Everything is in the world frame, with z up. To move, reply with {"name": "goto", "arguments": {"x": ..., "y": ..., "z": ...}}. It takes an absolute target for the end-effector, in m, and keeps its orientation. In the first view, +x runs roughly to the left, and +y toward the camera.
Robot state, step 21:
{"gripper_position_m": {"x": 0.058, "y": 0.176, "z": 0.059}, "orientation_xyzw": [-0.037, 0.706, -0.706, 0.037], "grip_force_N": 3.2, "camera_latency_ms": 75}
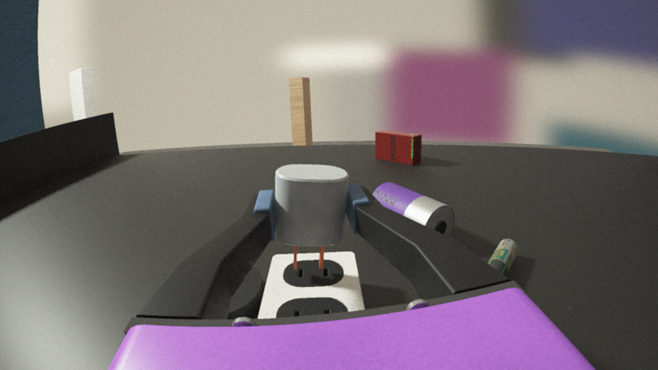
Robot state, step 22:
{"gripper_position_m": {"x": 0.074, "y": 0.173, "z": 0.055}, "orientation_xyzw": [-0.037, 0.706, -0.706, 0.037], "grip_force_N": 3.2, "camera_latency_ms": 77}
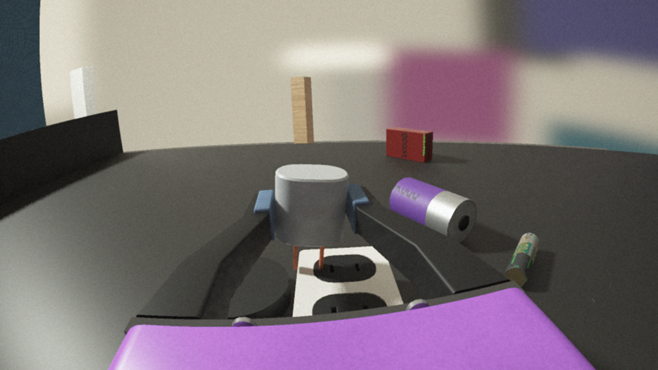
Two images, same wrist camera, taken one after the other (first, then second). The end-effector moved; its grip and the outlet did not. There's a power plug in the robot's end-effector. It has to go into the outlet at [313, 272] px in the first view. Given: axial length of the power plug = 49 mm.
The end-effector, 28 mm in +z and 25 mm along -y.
{"name": "goto", "arguments": {"x": 0.074, "y": 0.148, "z": 0.083}}
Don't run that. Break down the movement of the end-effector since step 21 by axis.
{"x": 0.016, "y": -0.003, "z": -0.004}
